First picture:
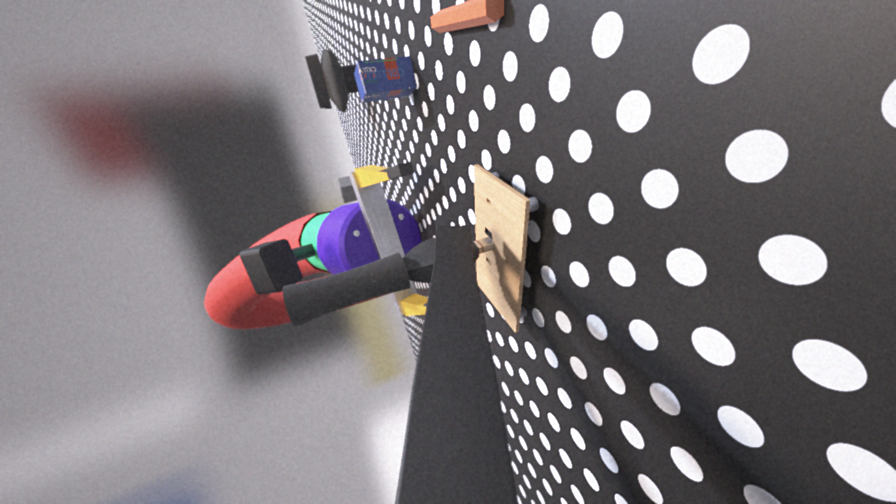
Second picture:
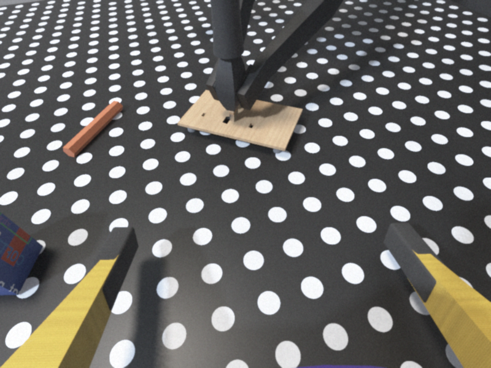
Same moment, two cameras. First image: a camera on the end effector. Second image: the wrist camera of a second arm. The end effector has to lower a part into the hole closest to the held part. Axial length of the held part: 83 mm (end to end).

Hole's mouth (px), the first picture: (488, 233)
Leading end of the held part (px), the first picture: (490, 242)
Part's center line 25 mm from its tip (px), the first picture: (439, 259)
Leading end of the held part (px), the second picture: (233, 118)
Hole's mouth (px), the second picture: (226, 119)
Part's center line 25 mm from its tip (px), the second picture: (231, 80)
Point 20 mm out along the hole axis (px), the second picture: (223, 90)
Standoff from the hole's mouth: 0.1 mm
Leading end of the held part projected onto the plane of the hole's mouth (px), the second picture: (233, 118)
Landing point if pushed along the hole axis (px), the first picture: (491, 242)
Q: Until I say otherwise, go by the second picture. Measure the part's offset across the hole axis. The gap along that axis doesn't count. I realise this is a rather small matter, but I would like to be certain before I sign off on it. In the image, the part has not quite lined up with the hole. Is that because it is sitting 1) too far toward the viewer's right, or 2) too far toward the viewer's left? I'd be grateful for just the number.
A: 1
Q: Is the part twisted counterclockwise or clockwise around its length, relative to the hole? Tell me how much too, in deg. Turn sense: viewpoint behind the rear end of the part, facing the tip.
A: Hard to tell from this view: probably between 18° clockwise and 15° counterclockwise. I'd look again from closer, or from another side.
